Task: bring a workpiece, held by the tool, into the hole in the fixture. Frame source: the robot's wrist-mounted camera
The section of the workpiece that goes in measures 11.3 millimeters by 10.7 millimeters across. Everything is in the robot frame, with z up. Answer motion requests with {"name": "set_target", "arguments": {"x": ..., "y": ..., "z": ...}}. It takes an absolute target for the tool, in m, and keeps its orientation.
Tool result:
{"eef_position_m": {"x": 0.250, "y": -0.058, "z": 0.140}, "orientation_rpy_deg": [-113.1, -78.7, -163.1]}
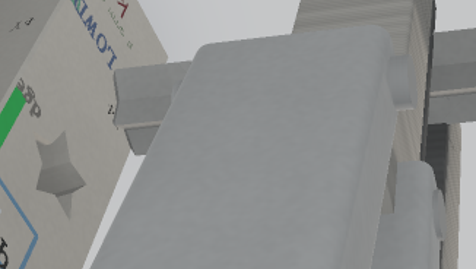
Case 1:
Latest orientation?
[-113.1, -78.7, -163.1]

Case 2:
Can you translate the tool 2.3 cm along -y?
{"name": "set_target", "arguments": {"x": 0.250, "y": -0.081, "z": 0.140}}
